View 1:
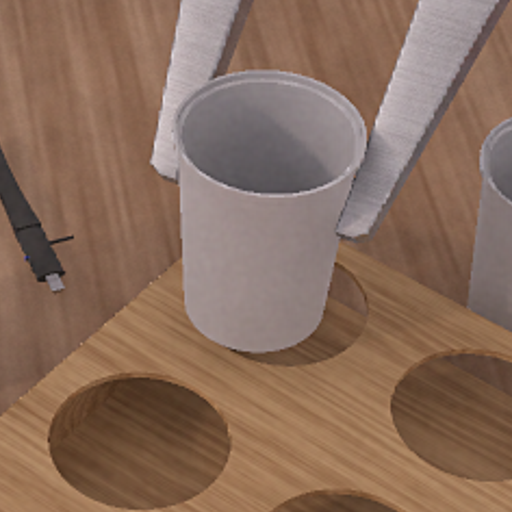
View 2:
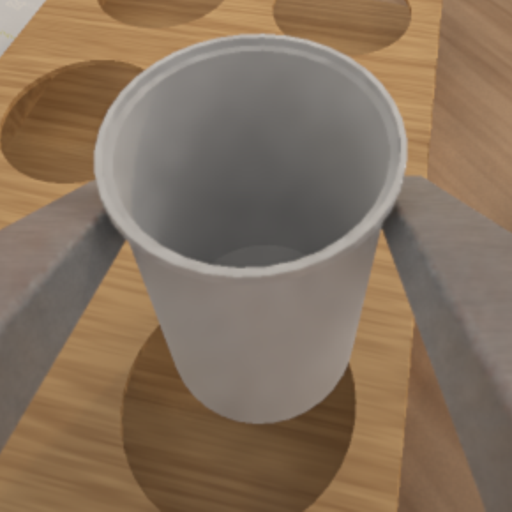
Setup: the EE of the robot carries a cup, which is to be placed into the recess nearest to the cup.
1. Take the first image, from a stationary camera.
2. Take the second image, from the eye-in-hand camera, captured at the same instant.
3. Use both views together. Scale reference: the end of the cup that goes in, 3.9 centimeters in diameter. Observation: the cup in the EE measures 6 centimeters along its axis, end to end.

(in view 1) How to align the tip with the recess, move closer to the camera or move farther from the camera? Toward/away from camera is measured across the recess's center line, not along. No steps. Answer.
farther
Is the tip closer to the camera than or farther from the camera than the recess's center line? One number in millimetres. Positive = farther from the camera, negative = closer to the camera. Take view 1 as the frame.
-8.7
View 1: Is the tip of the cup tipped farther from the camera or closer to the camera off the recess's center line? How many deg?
0 degrees
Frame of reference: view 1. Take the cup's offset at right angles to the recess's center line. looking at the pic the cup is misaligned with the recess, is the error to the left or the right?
to the left
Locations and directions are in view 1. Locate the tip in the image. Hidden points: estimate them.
(254, 301)
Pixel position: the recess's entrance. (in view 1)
(283, 303)
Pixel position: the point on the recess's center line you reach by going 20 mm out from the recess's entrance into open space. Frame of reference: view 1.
(288, 252)
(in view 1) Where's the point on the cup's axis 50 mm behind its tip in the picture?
(266, 163)
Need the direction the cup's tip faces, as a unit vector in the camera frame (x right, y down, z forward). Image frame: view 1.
[-0.05, 0.64, 0.77]
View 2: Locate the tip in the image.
(263, 324)
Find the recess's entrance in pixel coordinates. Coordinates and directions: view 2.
(239, 395)
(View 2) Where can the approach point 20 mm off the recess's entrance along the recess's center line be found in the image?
(234, 349)
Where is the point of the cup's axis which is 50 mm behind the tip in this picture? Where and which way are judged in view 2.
(254, 175)
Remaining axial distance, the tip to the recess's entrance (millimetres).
8.3 mm
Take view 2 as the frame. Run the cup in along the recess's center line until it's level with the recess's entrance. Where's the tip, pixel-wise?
(264, 343)
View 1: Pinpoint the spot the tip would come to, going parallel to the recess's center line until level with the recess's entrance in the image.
(252, 322)
